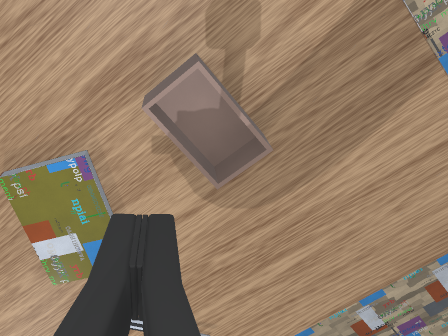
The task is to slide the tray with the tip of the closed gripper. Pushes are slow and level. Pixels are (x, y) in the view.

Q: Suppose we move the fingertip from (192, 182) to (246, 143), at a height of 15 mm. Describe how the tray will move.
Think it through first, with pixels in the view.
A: In the view, it goes mostly right.
The center of mass is at (206, 120).
The push's line passes below the center of mass.
Pushing right, below the center of mass, turns it counterclockwise.
Answer: It slides, and turns counterclockwise by about 45° (seen from above).
